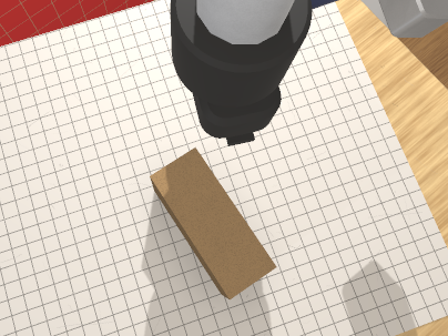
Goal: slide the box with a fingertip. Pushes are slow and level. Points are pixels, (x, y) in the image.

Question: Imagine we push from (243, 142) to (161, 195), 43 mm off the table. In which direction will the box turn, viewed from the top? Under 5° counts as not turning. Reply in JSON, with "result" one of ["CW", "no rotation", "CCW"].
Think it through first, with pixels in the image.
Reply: In the image, it goes mostly left.
The center of mass is at (209, 224).
The push's line passes above the center of mass.
Pushing left, above the center of mass, turns it counterclockwise.
Answer: {"result": "CCW"}
